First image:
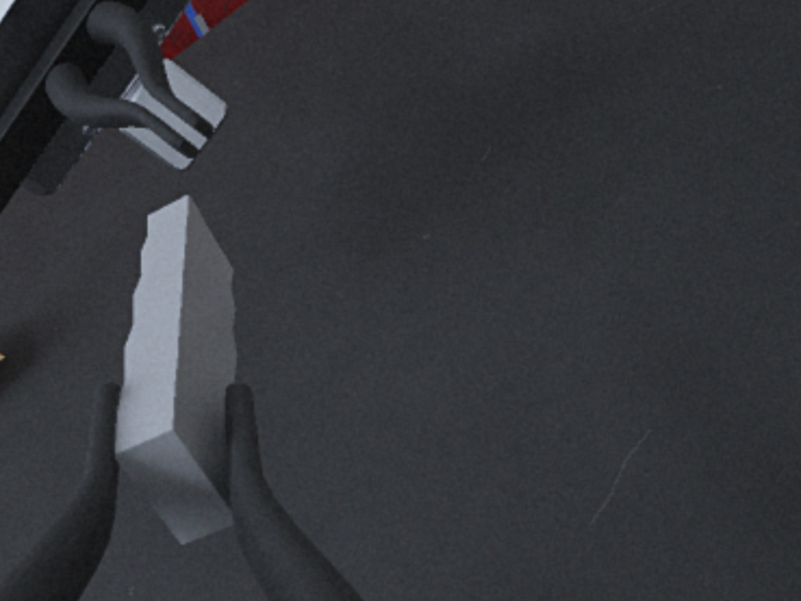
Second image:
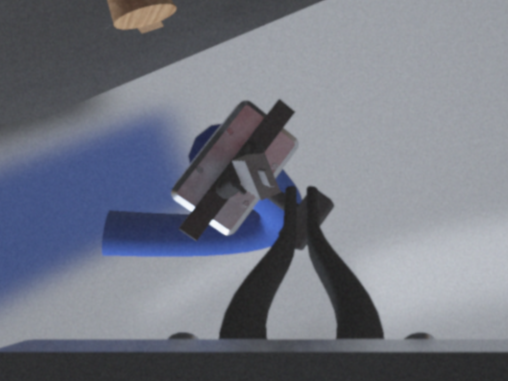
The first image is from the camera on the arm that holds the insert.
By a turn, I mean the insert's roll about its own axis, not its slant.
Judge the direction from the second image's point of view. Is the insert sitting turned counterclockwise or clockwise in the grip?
clockwise
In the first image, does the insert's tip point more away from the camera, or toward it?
away
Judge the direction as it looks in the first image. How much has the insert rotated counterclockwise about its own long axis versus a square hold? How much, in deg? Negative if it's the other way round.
30
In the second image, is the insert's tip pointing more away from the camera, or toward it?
toward
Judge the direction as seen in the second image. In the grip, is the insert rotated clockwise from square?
yes
